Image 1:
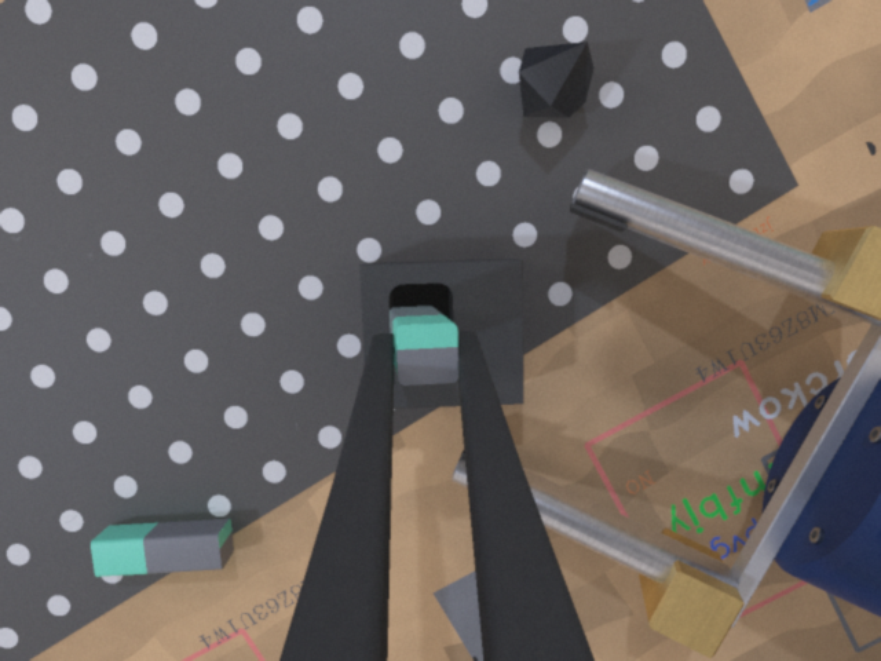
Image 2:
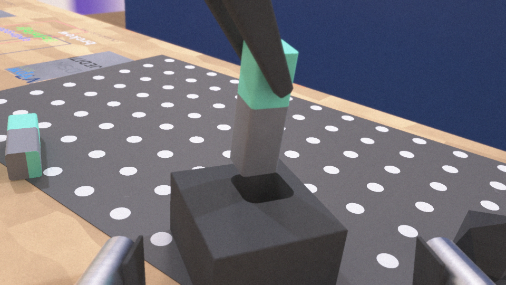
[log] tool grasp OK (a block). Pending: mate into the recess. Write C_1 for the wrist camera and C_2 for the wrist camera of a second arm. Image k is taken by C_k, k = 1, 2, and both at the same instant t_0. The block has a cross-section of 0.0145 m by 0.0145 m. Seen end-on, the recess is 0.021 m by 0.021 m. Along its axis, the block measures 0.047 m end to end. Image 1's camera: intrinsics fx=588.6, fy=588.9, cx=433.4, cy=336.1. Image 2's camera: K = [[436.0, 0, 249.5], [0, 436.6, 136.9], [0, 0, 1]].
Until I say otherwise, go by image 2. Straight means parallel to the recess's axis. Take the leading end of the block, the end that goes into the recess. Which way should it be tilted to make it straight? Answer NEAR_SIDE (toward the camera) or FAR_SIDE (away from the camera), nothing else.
NEAR_SIDE
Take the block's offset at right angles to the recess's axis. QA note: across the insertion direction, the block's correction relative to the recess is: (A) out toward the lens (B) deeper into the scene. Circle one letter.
A
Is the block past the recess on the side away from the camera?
Yes
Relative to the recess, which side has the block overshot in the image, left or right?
Left
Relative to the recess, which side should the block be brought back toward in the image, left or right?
Right
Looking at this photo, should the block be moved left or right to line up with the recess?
It should be moved right.
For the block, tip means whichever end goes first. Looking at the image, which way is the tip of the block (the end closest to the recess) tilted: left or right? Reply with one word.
left
